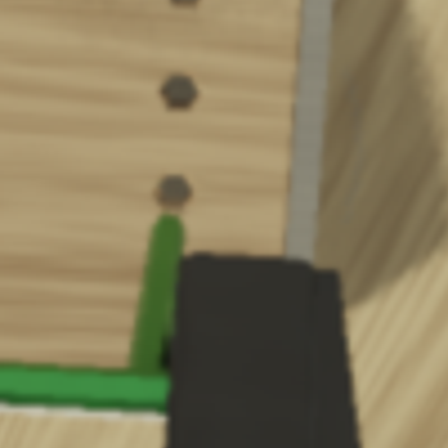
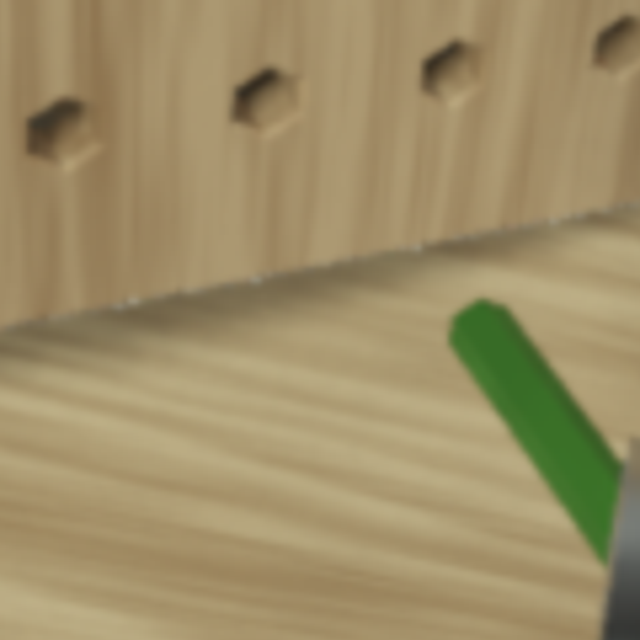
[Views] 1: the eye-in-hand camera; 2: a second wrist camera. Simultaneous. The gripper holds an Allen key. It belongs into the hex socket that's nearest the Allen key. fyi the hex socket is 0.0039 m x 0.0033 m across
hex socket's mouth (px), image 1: (174, 192)
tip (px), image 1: (168, 227)
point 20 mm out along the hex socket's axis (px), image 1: (165, 257)
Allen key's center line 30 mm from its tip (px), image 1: (150, 353)
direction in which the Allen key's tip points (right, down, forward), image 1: [-0.01, -0.26, 0.97]
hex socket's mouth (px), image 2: (268, 102)
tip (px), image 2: (475, 321)
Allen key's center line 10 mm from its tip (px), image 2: (576, 462)
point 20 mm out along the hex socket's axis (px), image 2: (434, 343)
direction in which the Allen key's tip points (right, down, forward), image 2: [-0.52, -0.56, 0.65]
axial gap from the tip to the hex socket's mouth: 0.0190 m
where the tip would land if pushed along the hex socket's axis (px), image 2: (314, 98)
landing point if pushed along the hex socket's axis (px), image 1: (177, 168)
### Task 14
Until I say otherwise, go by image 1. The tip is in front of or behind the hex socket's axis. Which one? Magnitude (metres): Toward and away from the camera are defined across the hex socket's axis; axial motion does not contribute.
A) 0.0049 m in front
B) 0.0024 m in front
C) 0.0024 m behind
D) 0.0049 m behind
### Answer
B
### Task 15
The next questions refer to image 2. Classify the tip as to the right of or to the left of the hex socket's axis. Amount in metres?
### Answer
right, 0.0020 m
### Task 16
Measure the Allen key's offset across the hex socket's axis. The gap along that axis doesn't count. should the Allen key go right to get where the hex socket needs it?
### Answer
no
